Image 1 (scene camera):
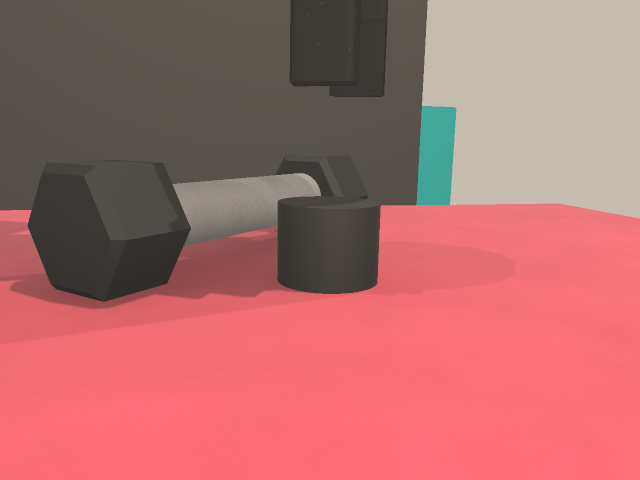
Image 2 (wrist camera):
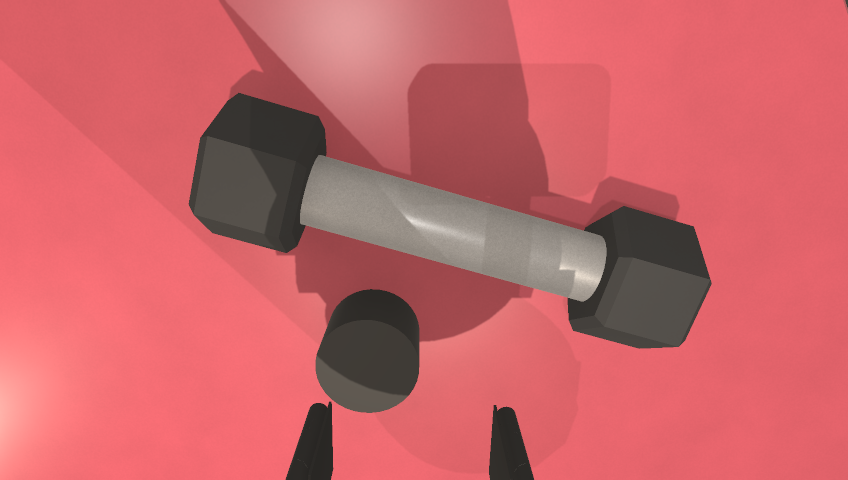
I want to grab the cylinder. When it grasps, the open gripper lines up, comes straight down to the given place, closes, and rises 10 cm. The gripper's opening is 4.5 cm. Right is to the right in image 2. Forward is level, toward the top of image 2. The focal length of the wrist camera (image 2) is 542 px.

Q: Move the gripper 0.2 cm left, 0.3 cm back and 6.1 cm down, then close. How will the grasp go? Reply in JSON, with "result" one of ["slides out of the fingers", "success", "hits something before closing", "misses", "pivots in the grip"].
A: {"result": "hits something before closing"}

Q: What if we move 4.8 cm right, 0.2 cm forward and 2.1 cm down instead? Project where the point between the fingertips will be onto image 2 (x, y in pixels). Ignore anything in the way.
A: (563, 389)

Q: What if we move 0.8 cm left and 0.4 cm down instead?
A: (385, 428)
